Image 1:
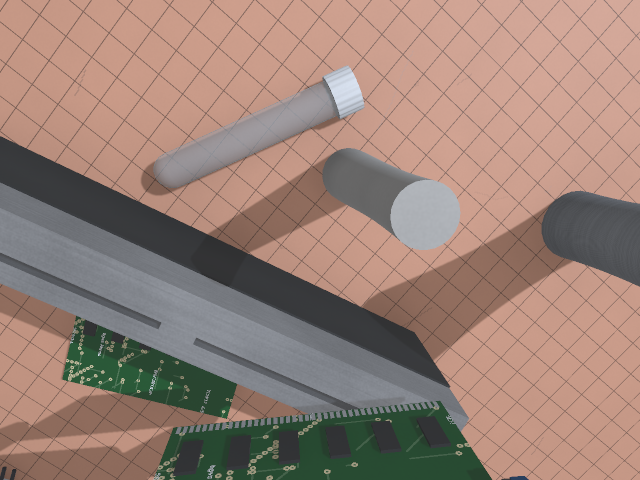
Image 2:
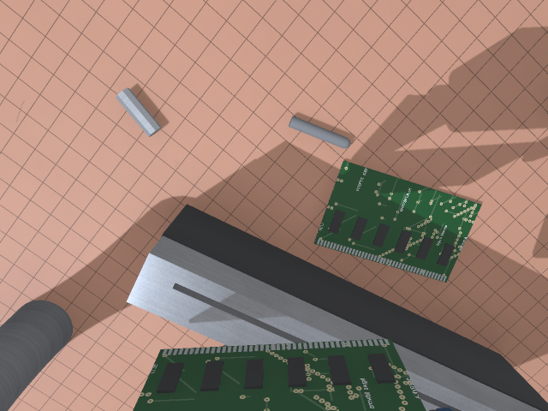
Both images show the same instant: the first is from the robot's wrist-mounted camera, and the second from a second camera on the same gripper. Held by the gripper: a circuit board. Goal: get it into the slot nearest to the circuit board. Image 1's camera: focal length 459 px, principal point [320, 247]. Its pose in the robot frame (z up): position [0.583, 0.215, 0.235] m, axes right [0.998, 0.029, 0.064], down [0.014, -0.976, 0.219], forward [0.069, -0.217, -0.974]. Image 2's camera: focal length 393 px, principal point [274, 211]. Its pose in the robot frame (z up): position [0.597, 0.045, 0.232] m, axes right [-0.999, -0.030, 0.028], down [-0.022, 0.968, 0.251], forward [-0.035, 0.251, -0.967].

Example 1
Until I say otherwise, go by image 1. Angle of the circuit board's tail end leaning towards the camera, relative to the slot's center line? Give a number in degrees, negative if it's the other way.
1.3
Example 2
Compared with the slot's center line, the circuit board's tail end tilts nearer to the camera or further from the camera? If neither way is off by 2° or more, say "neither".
neither
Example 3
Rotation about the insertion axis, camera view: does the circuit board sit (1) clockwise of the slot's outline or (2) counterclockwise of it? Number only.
2
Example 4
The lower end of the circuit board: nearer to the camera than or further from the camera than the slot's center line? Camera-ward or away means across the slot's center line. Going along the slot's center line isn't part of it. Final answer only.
further
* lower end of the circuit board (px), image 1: [309, 415]
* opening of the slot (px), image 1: [310, 391]
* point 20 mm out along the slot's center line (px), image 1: [313, 425]
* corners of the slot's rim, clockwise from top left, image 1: [199, 338], [416, 433], [412, 439], [195, 345]
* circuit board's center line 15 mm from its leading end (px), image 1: [313, 444]
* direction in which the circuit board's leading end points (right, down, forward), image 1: [-0.09, -0.19, 0.98]
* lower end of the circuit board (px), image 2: [275, 345]
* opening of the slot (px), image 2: [272, 329]
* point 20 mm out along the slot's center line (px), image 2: [273, 359]
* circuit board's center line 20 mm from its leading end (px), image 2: [275, 382]
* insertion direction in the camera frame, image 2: [-0.03, -0.25, 0.97]
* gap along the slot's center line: 13.0 mm
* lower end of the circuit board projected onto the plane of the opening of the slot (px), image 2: [274, 326]
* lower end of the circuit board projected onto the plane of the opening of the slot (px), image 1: [308, 394]
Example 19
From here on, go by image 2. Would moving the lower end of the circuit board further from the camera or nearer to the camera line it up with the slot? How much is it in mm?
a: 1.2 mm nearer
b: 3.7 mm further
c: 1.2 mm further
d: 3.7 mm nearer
c
